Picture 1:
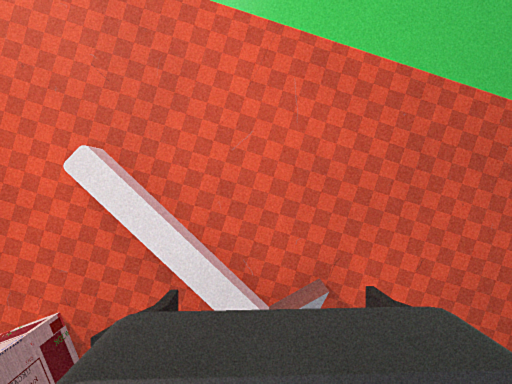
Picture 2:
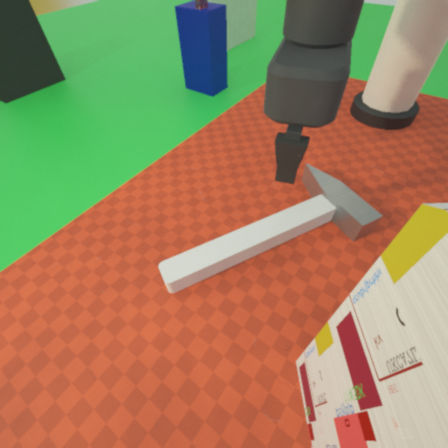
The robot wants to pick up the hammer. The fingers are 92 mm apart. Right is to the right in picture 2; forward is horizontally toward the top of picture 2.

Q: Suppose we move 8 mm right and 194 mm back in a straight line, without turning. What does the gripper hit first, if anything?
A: The carton
